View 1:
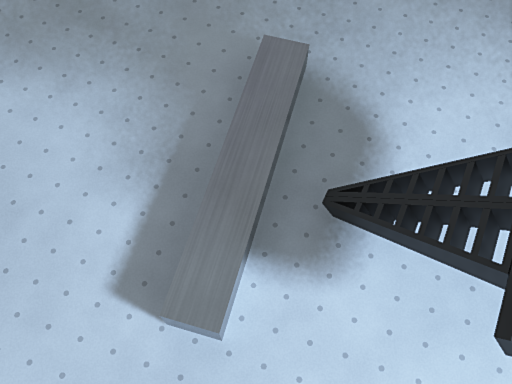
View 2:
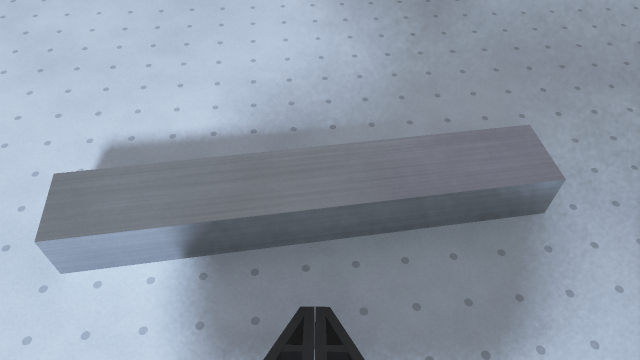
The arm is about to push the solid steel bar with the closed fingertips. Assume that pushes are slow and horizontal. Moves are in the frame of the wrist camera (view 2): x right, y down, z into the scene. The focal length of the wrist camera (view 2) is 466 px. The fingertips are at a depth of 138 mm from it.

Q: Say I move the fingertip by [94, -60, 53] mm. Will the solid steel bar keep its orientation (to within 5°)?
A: No.

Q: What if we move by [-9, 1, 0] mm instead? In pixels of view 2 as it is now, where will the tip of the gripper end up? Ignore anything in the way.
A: [282, 329]

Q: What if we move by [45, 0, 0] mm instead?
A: [468, 326]
